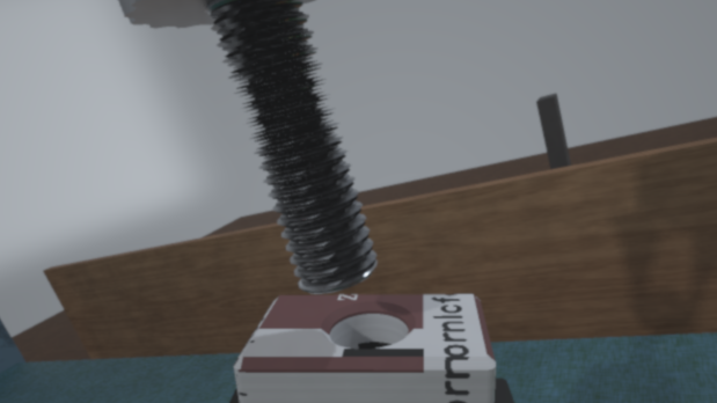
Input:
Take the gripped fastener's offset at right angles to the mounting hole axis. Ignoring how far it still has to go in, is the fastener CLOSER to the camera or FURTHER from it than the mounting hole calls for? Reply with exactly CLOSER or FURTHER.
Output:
CLOSER
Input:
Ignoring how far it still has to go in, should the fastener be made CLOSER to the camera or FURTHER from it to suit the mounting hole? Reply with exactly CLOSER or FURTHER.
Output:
FURTHER
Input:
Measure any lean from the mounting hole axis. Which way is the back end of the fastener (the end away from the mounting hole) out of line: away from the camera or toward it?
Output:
Away from the camera
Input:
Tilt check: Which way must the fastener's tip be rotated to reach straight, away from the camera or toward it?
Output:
The tip must be rotated 2° away from the camera.
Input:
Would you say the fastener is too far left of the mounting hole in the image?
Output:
Yes
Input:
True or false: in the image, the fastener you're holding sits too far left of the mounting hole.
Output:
True
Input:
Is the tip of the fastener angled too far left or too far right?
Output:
Too far right
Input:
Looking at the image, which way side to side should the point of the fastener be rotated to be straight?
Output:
Left
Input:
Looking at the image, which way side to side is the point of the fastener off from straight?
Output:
Right
